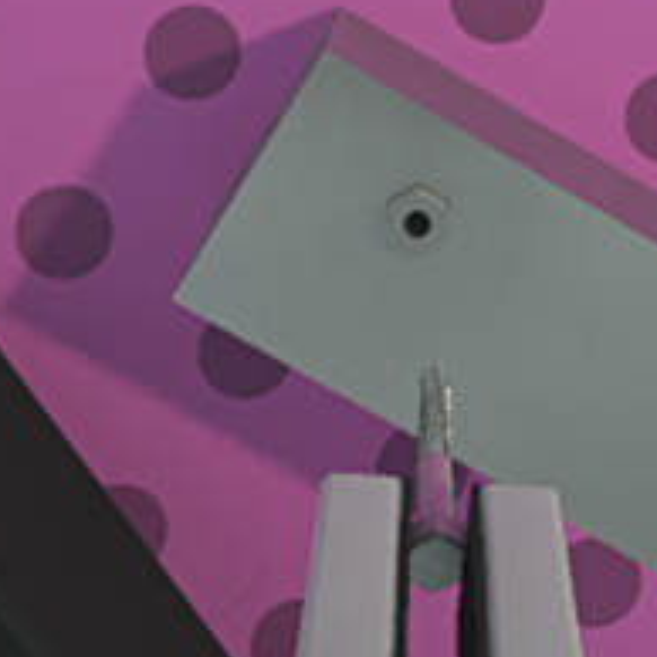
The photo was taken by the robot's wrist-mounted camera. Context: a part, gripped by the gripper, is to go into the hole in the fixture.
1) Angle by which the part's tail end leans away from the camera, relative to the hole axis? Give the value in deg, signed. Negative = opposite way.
1

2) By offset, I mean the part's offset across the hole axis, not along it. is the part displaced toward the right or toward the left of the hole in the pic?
toward the right

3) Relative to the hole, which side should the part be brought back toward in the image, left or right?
Left

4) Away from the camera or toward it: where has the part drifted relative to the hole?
Toward it

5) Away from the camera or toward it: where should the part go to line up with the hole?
Away from it

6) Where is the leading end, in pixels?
(433,379)

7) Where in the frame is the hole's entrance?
(417,224)

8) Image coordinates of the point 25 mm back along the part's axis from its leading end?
(435,557)

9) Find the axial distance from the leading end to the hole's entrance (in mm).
40.3 mm

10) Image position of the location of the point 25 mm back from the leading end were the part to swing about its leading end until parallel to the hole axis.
(432,550)

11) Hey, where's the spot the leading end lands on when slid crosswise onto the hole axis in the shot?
(410,394)

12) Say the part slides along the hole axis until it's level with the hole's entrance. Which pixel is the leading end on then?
(434,212)

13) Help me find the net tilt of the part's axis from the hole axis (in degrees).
2°
